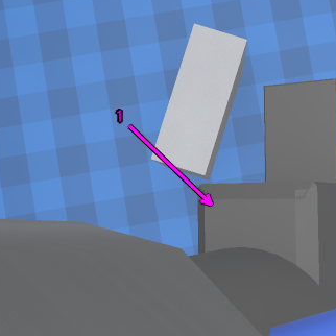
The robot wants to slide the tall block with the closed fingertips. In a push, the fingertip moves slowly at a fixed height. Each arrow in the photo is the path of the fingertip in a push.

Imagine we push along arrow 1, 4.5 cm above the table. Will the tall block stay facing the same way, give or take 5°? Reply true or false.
false
